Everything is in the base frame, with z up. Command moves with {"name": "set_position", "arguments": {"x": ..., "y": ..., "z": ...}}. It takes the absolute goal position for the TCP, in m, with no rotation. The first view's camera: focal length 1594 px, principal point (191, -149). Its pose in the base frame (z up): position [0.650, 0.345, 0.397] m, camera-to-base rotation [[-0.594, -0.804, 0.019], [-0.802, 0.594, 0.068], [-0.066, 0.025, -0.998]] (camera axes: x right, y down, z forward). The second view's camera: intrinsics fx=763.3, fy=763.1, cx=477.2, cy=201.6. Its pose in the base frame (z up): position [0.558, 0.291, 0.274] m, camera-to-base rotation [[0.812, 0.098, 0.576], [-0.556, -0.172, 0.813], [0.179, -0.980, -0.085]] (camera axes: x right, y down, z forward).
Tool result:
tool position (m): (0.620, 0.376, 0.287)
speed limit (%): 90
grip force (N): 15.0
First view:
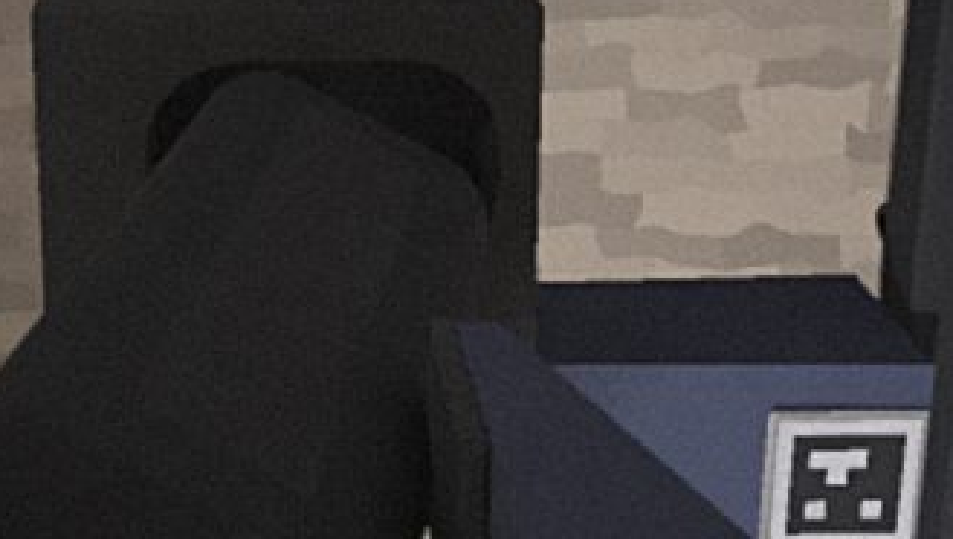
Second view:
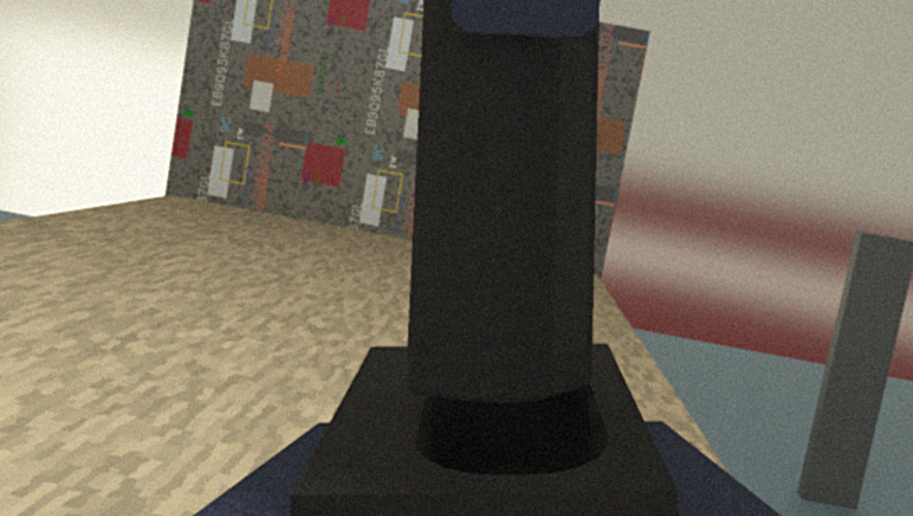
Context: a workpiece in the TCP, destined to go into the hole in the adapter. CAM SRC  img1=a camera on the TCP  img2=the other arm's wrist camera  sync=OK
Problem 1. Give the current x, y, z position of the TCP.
(0.620, 0.376, 0.287)
